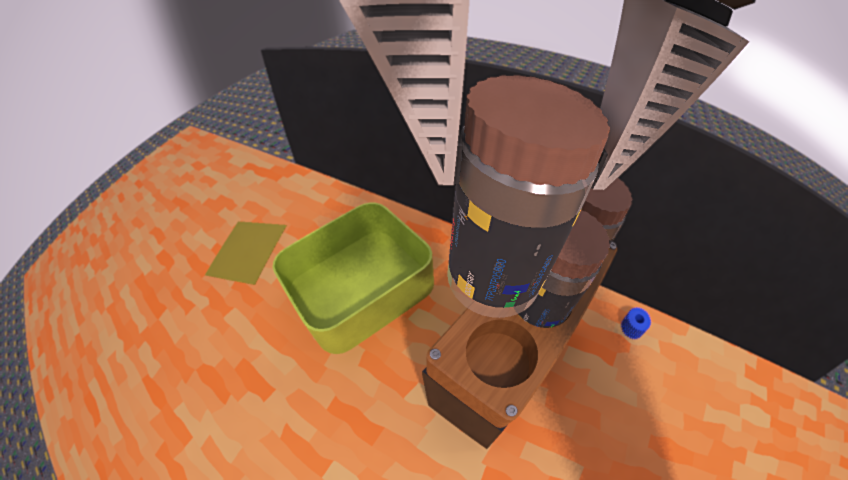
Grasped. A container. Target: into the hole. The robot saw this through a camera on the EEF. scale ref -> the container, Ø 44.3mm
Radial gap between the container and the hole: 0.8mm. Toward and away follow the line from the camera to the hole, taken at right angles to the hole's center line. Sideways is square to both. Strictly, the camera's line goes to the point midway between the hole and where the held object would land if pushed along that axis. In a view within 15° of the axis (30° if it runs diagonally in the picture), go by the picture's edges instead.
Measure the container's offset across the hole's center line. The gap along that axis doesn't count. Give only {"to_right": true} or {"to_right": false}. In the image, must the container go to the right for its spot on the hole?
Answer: {"to_right": true}
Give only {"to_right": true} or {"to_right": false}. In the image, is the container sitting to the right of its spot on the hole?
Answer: {"to_right": false}
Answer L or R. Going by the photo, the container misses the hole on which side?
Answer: L
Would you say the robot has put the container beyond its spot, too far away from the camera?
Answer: Yes
